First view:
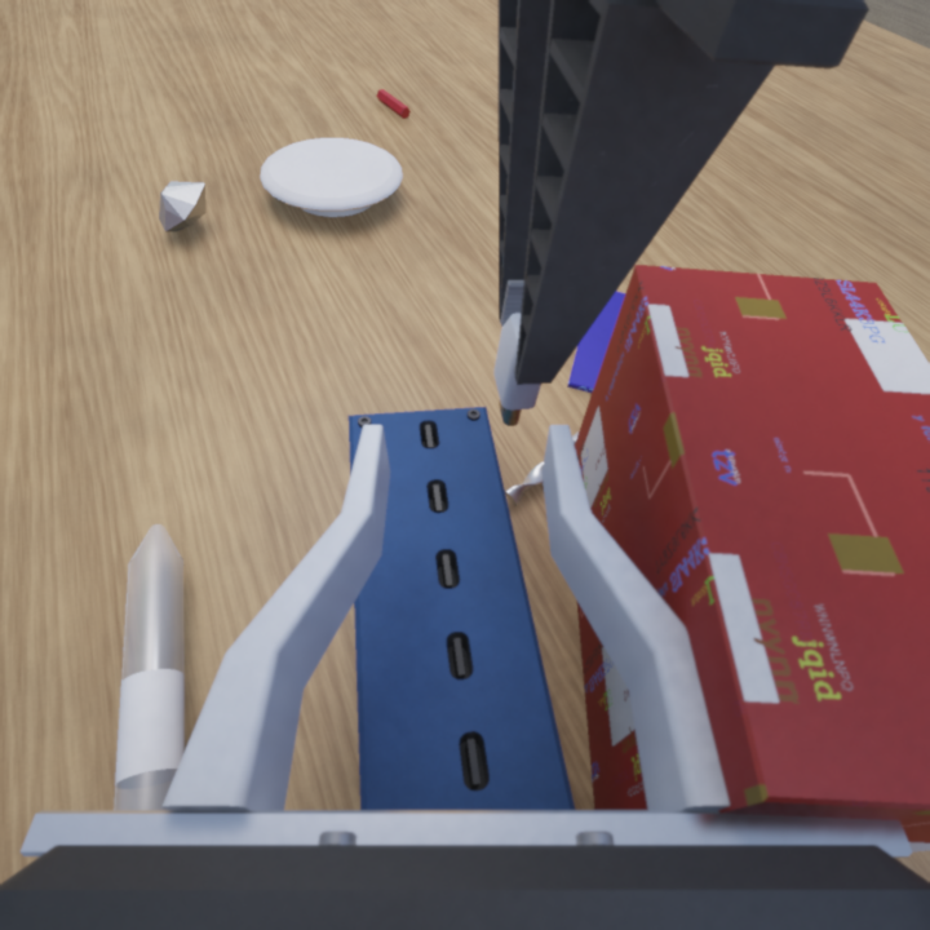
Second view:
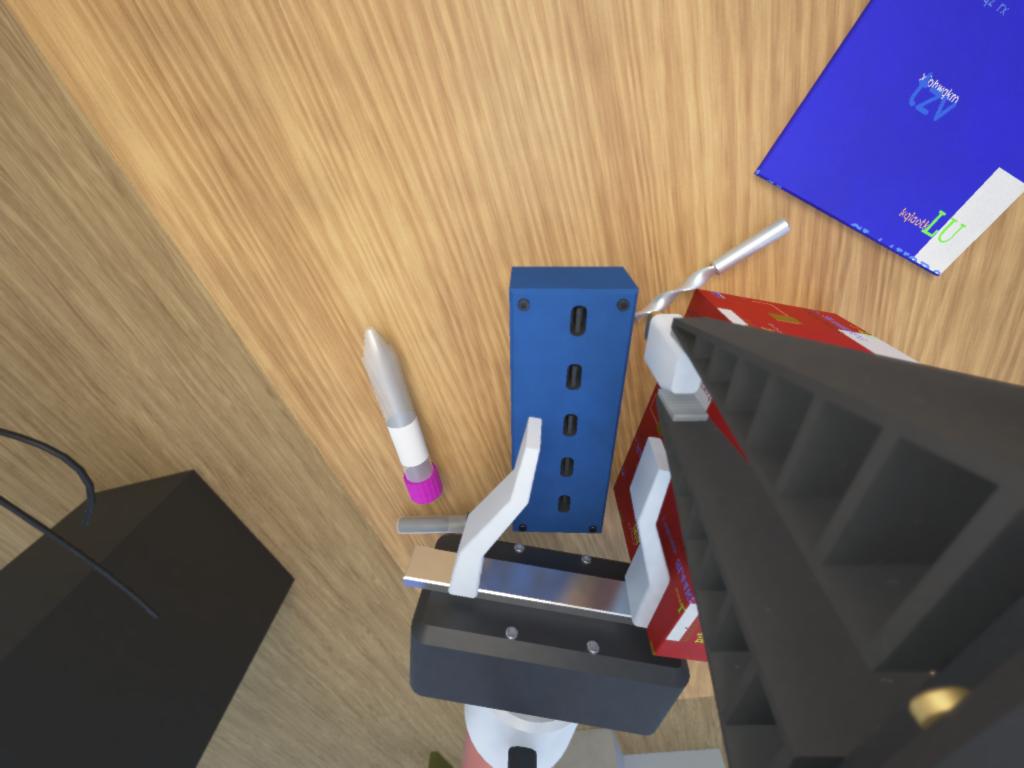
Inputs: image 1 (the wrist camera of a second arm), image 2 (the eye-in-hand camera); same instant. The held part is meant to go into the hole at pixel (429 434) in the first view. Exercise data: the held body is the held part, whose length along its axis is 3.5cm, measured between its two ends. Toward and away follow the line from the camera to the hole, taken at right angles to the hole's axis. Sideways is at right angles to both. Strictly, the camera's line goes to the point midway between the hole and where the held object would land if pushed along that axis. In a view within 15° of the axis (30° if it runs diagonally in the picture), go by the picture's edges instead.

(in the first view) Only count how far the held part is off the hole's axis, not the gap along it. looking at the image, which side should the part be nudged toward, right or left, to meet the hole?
left
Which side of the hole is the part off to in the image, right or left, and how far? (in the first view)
Right, 25.4 mm
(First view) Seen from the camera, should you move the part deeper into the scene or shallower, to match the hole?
Shallower
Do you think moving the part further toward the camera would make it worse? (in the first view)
No
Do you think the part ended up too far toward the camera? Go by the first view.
No
